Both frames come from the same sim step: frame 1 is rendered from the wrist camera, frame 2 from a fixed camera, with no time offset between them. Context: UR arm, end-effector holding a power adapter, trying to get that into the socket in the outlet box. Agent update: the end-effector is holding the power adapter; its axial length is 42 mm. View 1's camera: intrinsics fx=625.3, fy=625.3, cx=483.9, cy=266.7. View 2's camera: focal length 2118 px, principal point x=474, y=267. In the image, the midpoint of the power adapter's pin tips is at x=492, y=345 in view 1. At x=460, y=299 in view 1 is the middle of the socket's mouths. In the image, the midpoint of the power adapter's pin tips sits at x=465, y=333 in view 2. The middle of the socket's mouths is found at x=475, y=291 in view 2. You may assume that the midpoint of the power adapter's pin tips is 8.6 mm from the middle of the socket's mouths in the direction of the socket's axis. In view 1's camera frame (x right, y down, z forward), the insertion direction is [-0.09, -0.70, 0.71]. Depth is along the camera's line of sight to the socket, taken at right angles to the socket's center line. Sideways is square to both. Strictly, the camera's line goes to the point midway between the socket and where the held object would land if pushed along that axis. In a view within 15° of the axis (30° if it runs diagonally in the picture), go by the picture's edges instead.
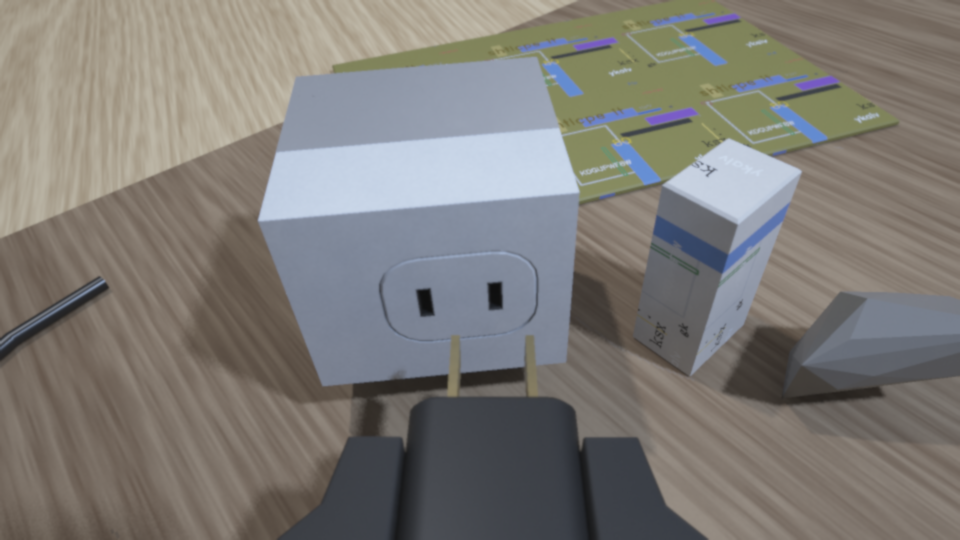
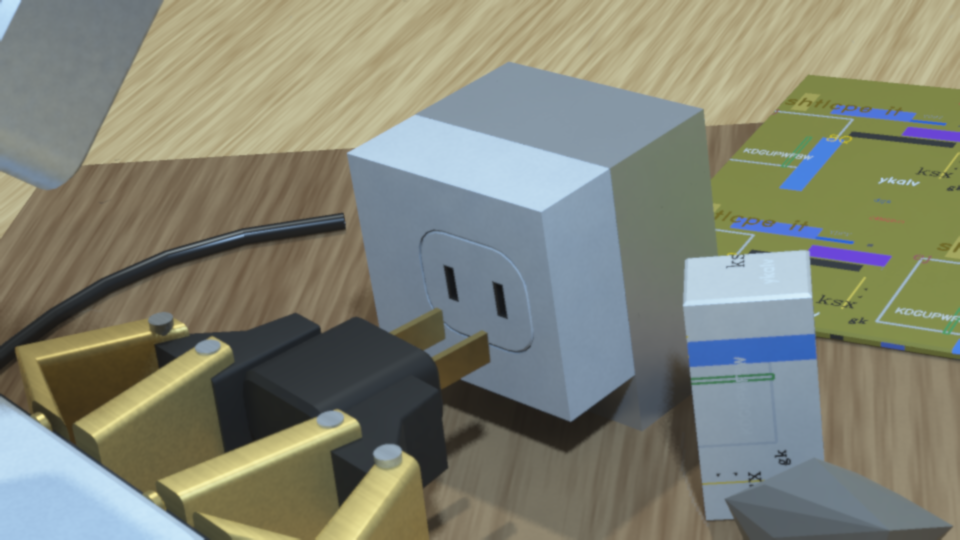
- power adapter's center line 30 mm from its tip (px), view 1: x=492, y=511
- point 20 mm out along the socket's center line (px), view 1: x=467, y=392
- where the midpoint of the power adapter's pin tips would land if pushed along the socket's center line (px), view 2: x=496, y=312
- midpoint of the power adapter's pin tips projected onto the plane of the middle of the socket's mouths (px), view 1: x=488, y=308
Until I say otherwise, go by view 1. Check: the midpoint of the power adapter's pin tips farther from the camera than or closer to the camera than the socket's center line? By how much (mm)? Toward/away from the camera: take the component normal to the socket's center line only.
farther, 3 mm
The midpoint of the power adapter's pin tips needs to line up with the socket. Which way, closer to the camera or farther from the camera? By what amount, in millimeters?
closer, 3 mm
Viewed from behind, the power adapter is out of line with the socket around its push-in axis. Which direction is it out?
Clockwise
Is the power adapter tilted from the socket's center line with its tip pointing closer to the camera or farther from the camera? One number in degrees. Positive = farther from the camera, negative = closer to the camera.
2
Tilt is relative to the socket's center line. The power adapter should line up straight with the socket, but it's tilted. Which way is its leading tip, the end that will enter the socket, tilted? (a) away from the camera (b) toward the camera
a
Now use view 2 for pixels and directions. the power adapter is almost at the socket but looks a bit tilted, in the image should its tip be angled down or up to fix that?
its tip should be angled up.
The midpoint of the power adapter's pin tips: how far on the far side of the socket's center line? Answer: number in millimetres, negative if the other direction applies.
-2
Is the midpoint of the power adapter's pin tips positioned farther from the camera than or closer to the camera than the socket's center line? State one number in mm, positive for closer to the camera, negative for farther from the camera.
2
